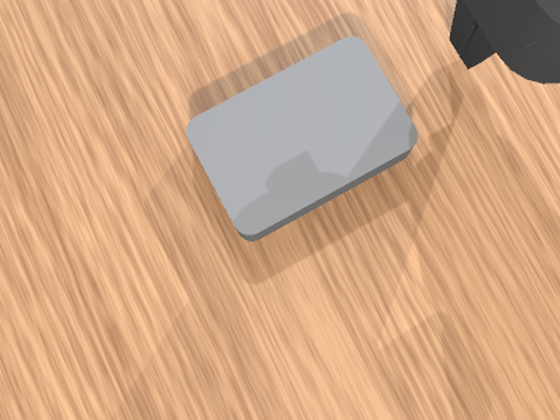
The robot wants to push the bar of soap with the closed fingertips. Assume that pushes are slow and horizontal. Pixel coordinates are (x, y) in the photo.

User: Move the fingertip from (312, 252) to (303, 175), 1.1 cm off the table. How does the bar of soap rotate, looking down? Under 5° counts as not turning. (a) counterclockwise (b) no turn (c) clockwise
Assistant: b
